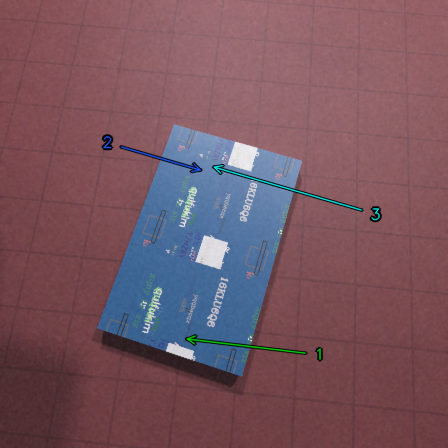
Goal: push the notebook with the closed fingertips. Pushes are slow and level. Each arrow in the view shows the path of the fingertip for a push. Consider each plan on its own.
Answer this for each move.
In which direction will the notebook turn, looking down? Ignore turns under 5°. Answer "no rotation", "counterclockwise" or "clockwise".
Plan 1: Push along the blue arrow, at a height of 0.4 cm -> clockwise
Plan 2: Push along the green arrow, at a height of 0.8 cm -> clockwise
